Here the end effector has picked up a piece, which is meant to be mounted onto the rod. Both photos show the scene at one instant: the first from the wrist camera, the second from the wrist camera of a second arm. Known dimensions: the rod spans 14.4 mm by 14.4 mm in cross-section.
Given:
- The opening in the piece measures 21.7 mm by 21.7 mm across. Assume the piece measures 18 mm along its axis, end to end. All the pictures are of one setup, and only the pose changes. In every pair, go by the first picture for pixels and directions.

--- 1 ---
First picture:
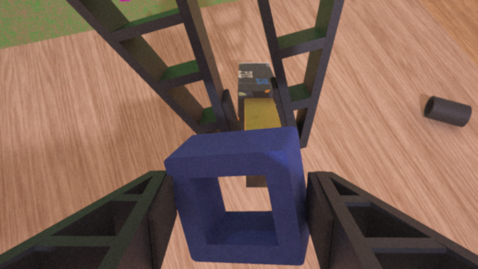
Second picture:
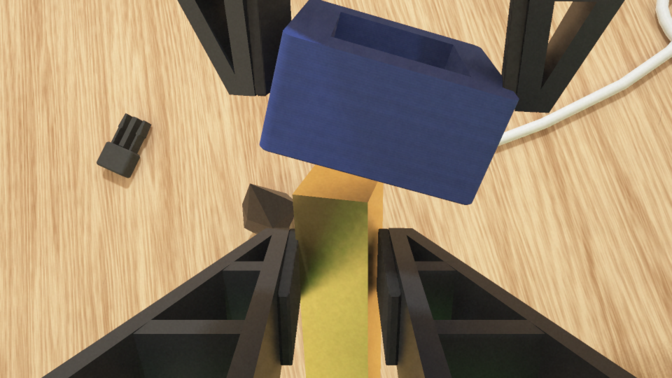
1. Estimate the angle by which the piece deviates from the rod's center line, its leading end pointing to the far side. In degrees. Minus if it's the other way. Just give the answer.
0
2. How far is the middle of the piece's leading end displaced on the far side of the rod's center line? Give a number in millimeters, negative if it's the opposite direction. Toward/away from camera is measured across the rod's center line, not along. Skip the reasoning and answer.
-0.9
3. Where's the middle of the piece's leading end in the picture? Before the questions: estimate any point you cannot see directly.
[250, 181]
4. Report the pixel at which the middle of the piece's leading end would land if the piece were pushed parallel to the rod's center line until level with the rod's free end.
[250, 168]
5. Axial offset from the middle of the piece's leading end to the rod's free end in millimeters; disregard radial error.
9.8 mm

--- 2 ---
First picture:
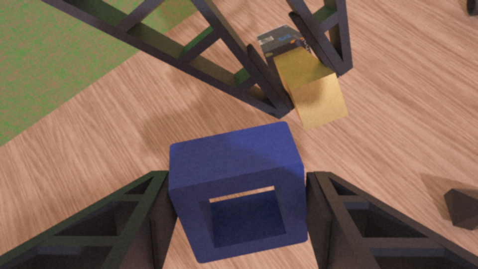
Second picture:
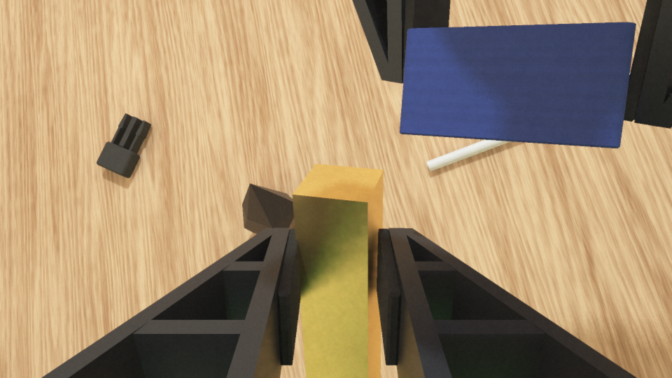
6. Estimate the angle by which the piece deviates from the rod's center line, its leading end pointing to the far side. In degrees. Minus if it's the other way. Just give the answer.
-20
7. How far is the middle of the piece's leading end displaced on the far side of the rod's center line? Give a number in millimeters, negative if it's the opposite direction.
+13.2
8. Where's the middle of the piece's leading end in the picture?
[237, 173]
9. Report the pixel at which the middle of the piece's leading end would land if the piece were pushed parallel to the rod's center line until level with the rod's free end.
[237, 164]
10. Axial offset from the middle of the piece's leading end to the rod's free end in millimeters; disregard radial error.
7.2 mm
